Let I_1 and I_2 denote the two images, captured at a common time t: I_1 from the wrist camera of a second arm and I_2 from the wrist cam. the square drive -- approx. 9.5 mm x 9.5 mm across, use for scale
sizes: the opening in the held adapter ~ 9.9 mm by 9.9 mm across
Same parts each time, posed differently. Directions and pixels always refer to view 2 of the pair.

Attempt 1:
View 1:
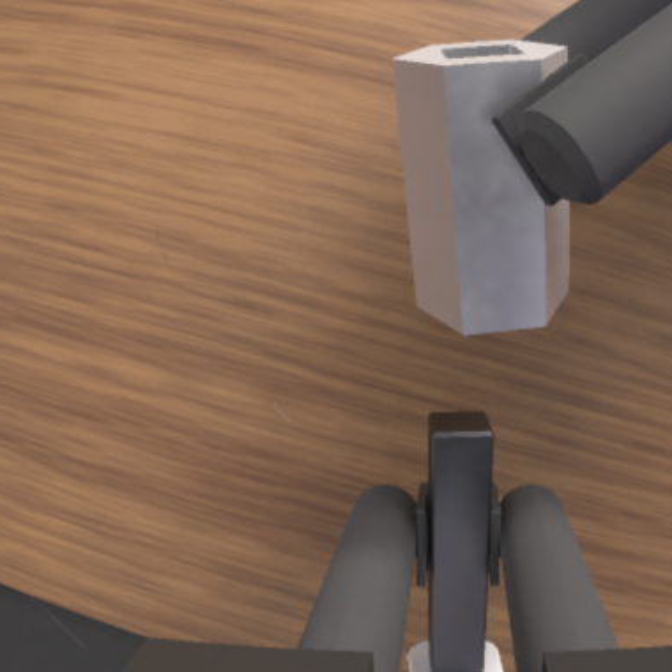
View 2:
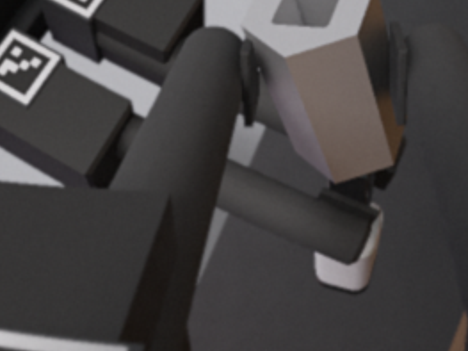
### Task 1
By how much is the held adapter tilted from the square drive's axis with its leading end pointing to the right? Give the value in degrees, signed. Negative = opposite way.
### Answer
13

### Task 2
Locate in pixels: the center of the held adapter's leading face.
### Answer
(352, 135)

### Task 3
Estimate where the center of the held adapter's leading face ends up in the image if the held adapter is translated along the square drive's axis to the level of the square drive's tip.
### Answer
(349, 173)

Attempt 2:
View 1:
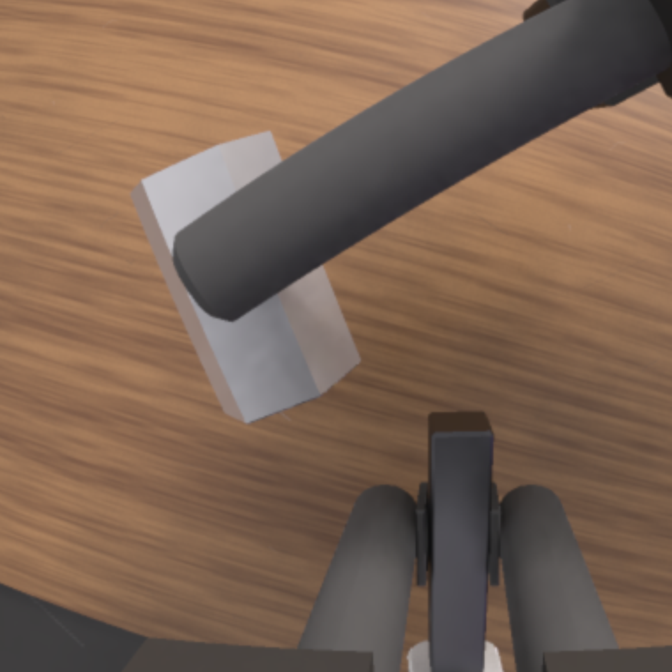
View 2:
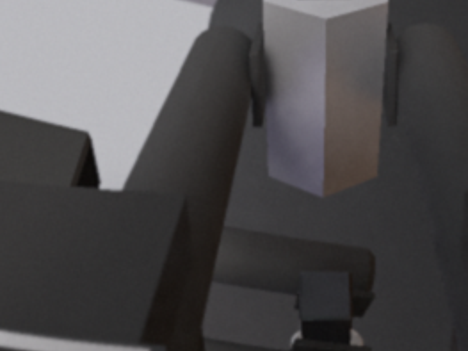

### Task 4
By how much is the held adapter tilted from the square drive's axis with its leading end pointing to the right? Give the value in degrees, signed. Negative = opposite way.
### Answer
-1

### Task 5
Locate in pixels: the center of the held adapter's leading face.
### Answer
(322, 158)

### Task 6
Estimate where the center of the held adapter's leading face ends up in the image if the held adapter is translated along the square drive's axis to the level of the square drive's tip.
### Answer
(322, 173)

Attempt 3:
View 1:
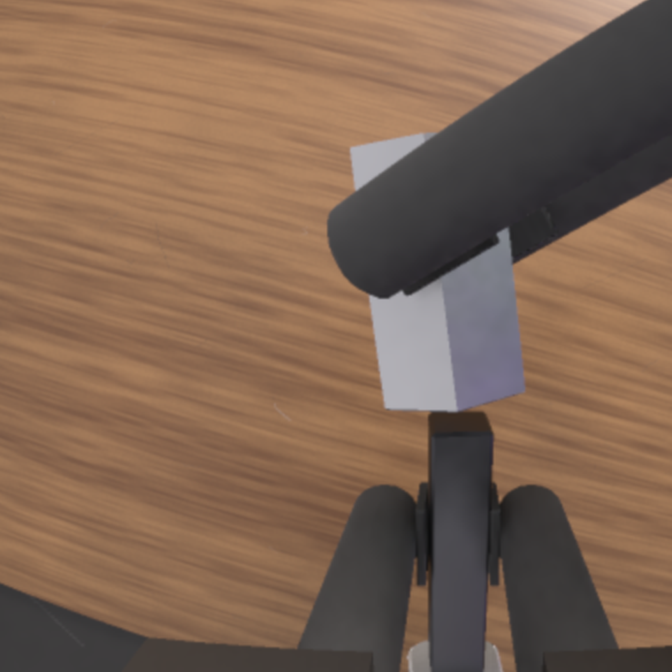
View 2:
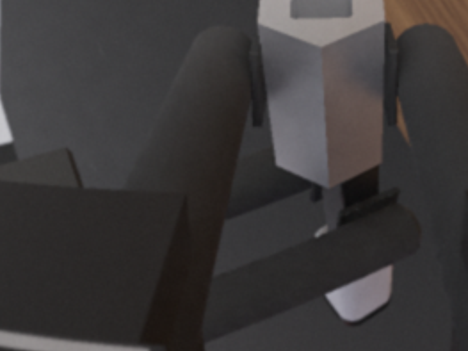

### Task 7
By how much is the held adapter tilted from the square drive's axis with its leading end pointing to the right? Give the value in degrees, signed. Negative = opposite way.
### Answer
-2

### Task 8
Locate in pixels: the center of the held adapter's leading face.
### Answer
(328, 142)

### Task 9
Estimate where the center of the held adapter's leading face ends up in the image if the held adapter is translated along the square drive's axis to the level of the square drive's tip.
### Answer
(330, 156)

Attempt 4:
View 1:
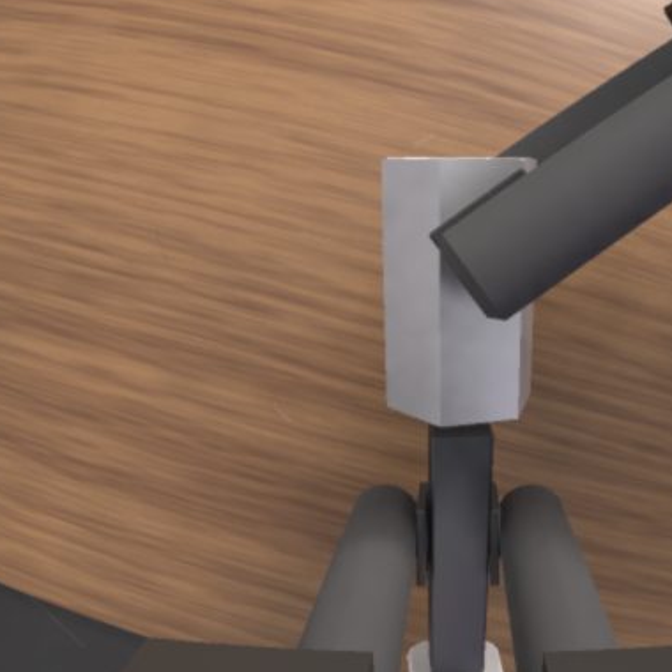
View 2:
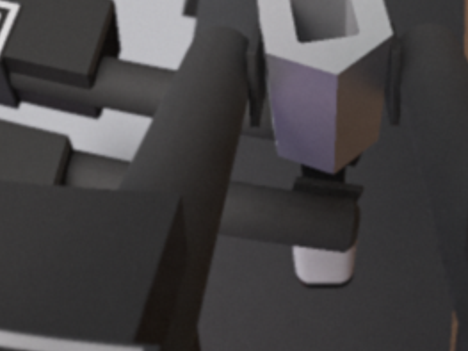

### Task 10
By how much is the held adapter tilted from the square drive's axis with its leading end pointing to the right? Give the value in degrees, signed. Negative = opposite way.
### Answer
0

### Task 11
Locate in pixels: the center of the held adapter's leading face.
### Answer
(323, 123)

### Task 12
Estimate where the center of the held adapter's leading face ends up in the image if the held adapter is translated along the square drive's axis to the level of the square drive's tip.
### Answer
(323, 130)
